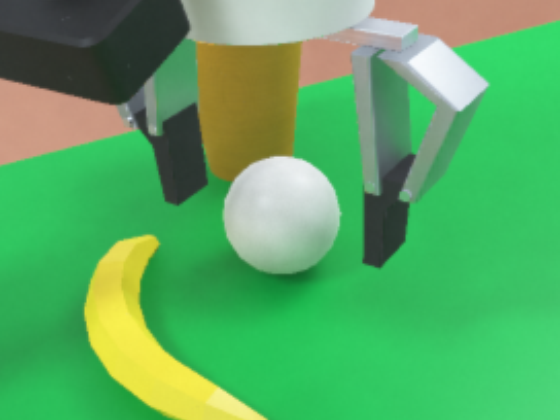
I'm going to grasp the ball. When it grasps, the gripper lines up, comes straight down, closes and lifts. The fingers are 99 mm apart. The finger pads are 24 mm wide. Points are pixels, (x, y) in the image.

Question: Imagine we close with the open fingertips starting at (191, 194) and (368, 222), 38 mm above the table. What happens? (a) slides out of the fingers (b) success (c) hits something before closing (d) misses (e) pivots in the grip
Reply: b
